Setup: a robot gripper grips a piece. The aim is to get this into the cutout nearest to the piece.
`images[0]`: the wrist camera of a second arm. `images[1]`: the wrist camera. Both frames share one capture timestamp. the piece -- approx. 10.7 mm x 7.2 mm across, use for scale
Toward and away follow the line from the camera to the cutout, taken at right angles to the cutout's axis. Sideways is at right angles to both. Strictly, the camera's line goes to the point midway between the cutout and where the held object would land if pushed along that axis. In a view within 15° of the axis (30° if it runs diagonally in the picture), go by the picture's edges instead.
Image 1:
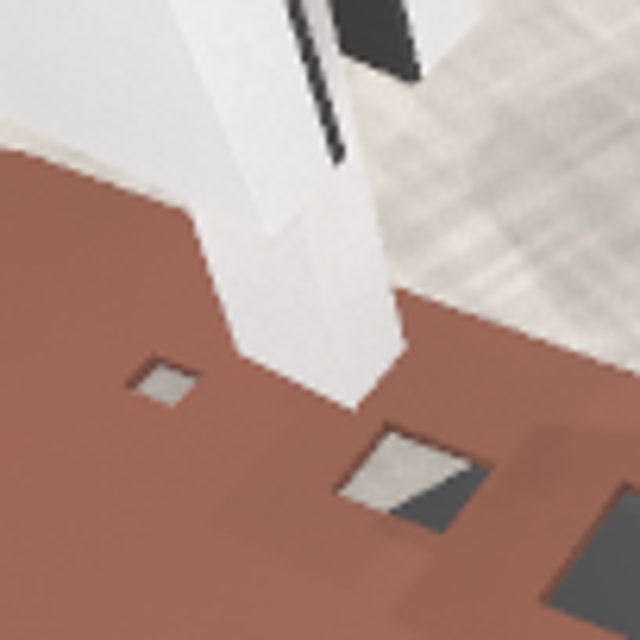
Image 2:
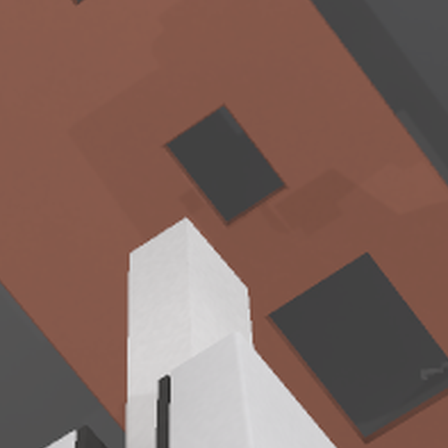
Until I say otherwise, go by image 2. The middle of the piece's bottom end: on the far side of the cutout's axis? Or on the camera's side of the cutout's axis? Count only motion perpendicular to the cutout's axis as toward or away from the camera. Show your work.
Image 2: tip at (188, 271), cutout at (224, 167)
Image 1: tip at (322, 350), cutout at (412, 476)
Let g be the gap along the axis, d the offset away from image 2's camera, and s the offset to the right in image 2
s ≈ -2.1 mm
In image 2 it looks 11.0 mm out along the axis: 0.37 g + 0.93 d + 0.01 s = 11.0
In image 1 it looks 12.0 mm out along the axis: 0.65 g - 0.75 d - 0.09 s = 12.0
Solving: g = 21.8 mm, d = 3.2 mm
So: Far side
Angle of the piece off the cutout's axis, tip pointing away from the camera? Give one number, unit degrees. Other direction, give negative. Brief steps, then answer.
Tip at (188, 271)
10 mm back along its center line: (191, 327)
If it were straight, that would be at (181, 315)
The difference has a component of 11.5 px away from the camera
At about 9.32 px/mm, that's 11.5 / 9.32 = 1.2 mm
Its back end leans asin(1.2 / 10) = 7° that way, so its tip points towards the camera
So: -7
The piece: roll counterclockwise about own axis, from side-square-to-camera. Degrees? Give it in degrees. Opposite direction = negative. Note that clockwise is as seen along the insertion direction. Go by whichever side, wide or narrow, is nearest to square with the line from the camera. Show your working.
Across its tip, its midline runs from (160, 288) to (217, 253)
Square to the camera, that would run from (153, 272) to (223, 269)
So it's rolled about 34° counterclockwise
So: 34
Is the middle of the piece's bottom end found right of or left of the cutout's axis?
Left
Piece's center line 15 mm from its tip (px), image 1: (289, 232)
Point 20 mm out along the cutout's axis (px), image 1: (347, 329)
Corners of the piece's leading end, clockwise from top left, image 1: (293, 293), (405, 348), (353, 410), (238, 353)
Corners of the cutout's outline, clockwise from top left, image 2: (162, 147), (223, 106), (286, 188), (226, 228)
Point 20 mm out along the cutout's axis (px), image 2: (214, 239)
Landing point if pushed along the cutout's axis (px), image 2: (202, 190)
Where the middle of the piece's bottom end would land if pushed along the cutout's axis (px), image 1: (396, 509)
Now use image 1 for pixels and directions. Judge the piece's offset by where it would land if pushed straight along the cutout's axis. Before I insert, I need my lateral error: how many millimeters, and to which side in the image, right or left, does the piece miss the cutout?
2.5 mm, left
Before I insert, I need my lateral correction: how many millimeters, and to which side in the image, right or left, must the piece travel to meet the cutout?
2.5 mm, right
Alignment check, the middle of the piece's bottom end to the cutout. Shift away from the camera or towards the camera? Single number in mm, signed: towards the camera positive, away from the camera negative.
-2.9
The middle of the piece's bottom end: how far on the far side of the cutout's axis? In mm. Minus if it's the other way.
-2.9
